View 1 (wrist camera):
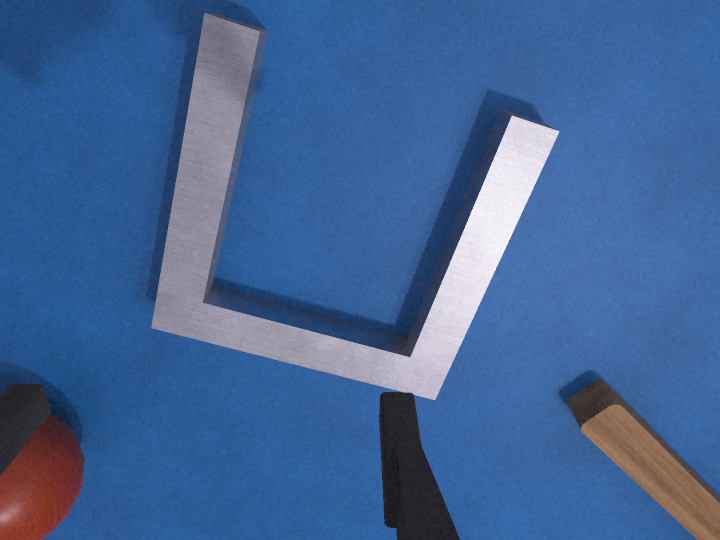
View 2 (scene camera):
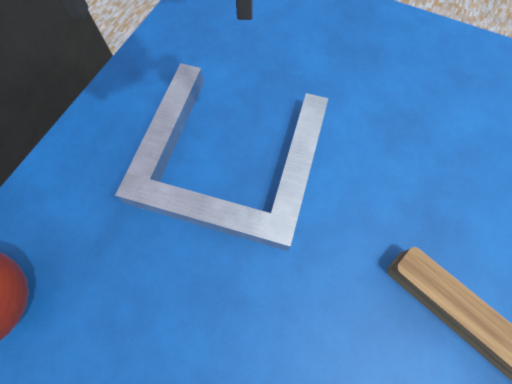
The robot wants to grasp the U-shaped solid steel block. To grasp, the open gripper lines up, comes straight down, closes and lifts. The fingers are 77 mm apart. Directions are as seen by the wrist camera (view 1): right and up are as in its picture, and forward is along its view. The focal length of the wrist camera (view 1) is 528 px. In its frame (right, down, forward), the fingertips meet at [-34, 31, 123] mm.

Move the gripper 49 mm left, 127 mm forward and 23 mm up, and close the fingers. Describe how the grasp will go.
It slips out of the fingers as they lift.

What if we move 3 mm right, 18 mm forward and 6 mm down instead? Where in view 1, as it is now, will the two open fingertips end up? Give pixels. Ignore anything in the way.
[99, 406] and [387, 412]

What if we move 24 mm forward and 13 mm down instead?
[99, 423] and [376, 429]

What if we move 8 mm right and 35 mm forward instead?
[144, 370] and [402, 376]
